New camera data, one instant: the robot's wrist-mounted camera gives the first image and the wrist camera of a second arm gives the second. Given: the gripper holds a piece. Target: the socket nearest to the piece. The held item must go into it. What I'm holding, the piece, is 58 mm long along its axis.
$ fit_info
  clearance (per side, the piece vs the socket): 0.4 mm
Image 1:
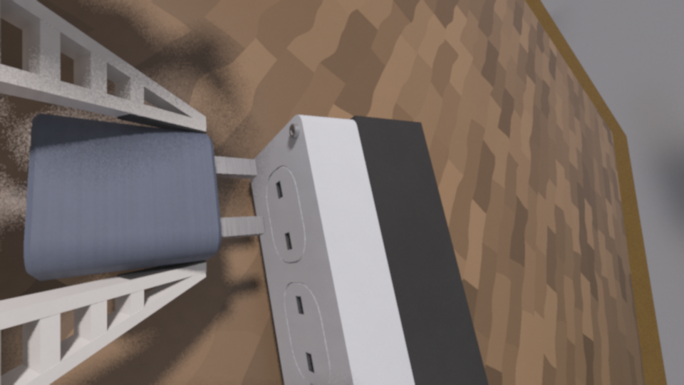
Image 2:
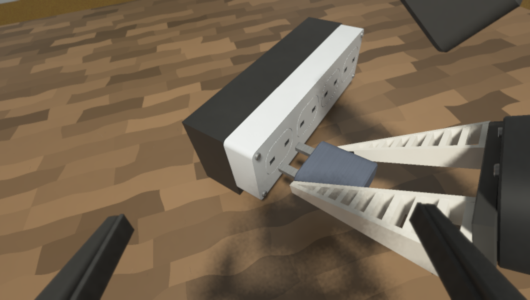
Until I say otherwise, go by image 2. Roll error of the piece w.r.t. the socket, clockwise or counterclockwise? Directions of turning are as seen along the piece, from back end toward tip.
Counterclockwise
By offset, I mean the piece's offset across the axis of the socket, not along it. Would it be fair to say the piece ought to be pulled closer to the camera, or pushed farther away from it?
pushed
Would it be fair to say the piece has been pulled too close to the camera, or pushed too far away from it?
pulled
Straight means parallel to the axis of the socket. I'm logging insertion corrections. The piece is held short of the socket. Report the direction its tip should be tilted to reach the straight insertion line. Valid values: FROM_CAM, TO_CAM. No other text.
TO_CAM
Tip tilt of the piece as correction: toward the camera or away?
As correction, the tip should be tilted 6° toward the camera.
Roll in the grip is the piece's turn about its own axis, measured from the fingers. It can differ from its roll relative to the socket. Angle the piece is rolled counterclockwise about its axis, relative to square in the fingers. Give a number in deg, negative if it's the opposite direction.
+18
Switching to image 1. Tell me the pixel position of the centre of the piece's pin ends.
(259, 196)
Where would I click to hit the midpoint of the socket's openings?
(283, 215)
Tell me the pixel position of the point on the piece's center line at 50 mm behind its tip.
(77, 196)
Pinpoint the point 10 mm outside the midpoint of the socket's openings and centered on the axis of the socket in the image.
(260, 218)
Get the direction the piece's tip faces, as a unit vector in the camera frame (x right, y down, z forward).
[0.77, 0.00, 0.64]
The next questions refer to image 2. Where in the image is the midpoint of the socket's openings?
(279, 151)
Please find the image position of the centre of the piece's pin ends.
(288, 155)
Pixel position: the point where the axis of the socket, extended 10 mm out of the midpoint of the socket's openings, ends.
(290, 156)
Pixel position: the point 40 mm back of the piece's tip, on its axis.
(337, 179)
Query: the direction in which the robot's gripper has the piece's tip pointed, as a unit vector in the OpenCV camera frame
[-0.78, -0.39, 0.49]
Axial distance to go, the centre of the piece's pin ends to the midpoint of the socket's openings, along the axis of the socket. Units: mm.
12.7 mm
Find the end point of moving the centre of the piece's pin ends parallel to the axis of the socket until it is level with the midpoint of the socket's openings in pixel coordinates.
(274, 149)
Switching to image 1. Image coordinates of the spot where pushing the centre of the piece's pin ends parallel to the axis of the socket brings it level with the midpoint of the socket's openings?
(290, 194)
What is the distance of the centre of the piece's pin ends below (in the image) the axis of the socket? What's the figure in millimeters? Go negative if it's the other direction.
-8.3
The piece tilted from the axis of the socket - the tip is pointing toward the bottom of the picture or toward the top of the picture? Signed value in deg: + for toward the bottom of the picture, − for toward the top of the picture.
+5
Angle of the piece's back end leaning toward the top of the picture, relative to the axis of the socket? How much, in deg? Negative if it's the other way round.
+5
